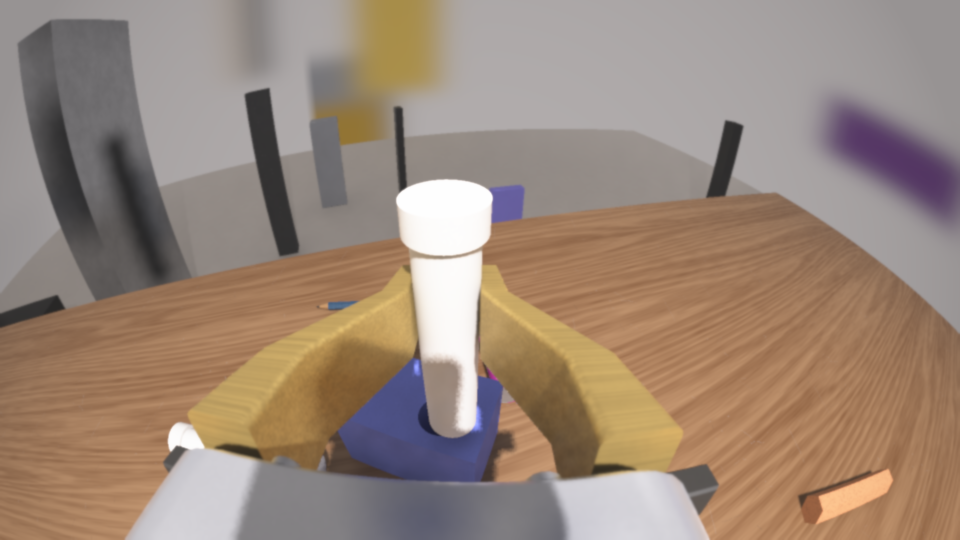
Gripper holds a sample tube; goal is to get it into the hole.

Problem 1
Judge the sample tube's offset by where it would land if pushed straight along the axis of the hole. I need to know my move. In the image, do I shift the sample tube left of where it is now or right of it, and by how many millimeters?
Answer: Left of it, 5.0 mm

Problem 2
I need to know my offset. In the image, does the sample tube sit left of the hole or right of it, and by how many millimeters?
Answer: Right of it, 5.0 mm

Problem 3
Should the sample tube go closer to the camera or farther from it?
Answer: Farther
